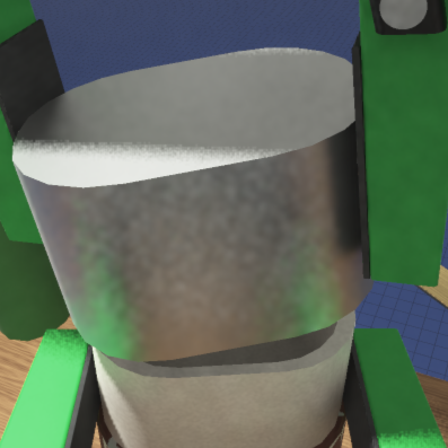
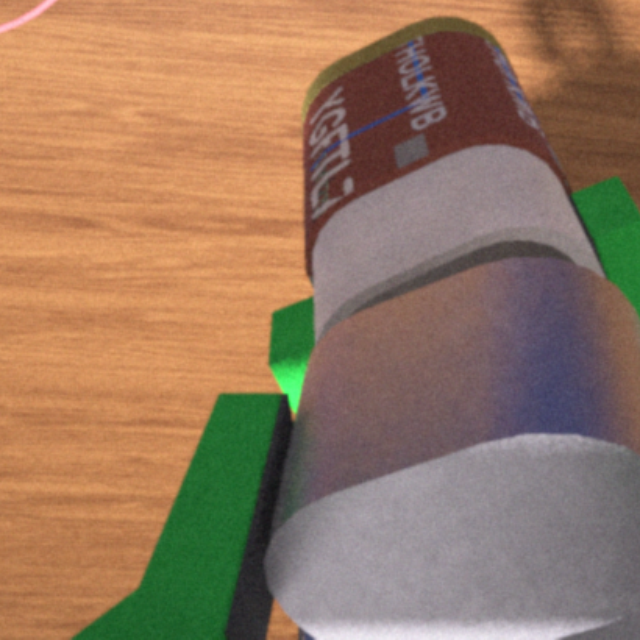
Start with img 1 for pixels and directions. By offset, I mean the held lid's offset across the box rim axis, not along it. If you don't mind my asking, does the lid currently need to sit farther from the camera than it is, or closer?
farther
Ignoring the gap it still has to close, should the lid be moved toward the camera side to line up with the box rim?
No
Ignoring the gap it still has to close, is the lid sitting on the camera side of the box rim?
Yes
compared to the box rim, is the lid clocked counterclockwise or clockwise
counterclockwise
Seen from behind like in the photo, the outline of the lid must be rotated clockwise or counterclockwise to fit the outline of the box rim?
clockwise
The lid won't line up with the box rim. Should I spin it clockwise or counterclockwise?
Spin it 2° clockwise.
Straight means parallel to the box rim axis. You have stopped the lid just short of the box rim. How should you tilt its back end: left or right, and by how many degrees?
Right, 9°
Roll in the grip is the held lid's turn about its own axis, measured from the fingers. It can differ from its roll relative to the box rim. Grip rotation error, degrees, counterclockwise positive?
+25°
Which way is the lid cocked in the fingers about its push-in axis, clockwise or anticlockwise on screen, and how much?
anticlockwise, 25°
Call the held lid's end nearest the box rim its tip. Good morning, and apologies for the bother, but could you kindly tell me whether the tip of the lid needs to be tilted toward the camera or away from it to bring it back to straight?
Away
